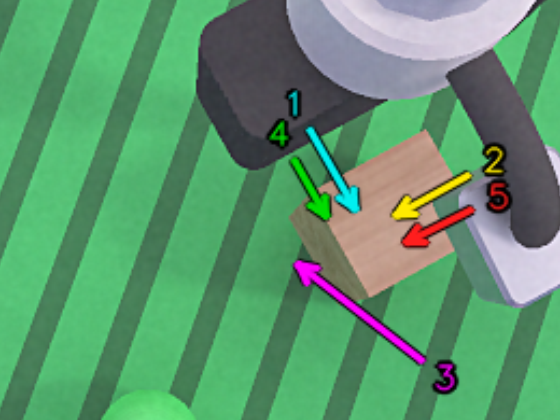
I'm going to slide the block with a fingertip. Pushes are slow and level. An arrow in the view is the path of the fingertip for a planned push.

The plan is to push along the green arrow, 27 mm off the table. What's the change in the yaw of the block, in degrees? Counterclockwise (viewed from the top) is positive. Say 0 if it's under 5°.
9
